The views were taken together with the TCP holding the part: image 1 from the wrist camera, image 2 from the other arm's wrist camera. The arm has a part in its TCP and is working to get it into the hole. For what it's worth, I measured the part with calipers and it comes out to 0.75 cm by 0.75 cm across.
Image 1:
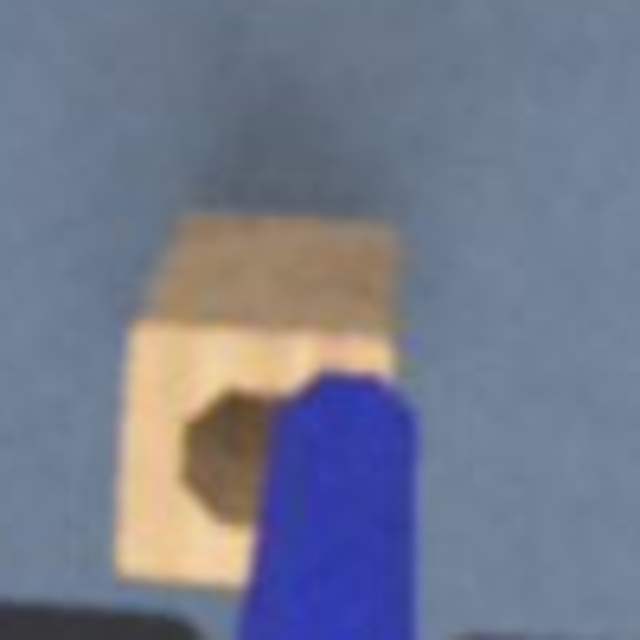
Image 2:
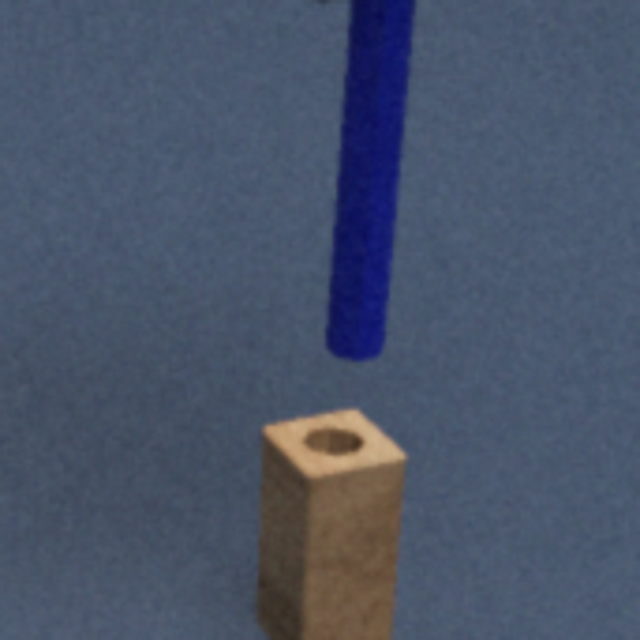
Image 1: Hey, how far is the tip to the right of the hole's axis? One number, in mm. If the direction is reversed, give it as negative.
5
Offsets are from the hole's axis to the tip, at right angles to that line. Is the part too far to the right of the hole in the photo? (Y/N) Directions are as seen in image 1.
Y
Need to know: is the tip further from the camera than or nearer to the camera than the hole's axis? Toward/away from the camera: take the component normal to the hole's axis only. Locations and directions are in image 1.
nearer
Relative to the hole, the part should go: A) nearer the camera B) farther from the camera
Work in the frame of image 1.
B
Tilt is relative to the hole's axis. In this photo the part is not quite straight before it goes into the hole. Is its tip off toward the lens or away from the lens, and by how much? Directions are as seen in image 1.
Toward the lens, 2.1°
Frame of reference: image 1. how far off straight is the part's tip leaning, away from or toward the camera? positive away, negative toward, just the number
-2.1°
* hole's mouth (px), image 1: (252, 460)
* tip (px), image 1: (344, 438)
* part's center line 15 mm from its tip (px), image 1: (335, 539)
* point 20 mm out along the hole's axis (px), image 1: (228, 578)
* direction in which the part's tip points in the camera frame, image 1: [0.04, -0.19, 0.98]
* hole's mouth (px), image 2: (333, 440)
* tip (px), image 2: (354, 348)
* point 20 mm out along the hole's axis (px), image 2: (341, 305)
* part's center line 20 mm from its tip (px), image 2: (365, 212)
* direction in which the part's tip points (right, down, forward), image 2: [-0.02, 0.89, 0.46]
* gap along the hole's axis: 11 mm
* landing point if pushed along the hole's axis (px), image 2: (350, 418)
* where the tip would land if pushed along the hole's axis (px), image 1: (349, 383)
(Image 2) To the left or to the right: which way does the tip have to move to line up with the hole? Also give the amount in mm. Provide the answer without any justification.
left, 2 mm
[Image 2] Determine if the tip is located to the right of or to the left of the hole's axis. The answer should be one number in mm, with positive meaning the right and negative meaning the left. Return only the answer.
2
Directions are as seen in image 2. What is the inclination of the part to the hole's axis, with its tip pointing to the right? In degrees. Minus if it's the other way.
-1.1
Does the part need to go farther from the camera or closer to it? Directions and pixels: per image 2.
Closer to the camera, by 7 mm.
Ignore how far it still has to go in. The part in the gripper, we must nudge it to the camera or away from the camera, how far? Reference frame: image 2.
To the camera, 7 mm.
